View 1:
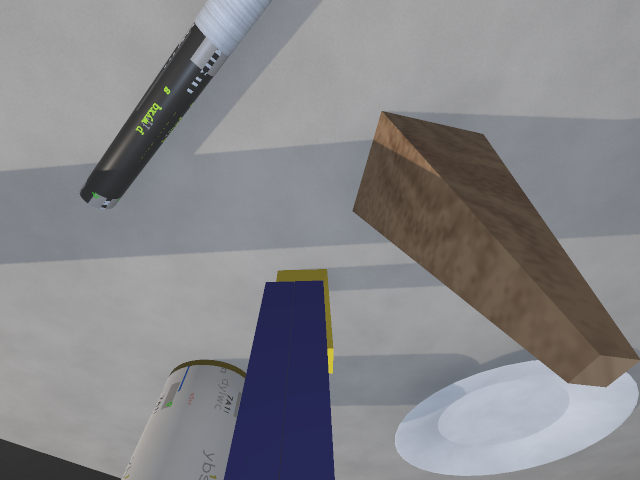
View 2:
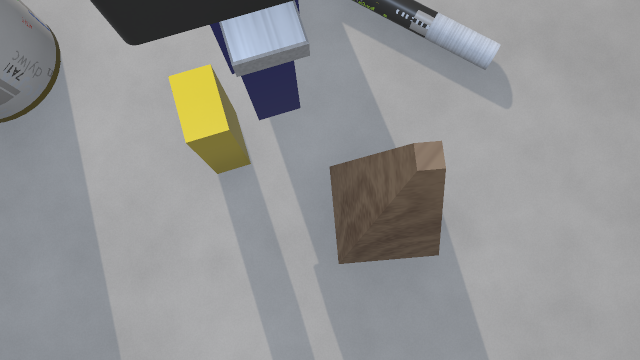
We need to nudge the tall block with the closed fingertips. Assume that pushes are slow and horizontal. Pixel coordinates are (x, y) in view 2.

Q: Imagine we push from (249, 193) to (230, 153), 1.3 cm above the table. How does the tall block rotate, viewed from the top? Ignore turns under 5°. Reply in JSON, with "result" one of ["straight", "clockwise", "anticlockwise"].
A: {"result": "straight"}
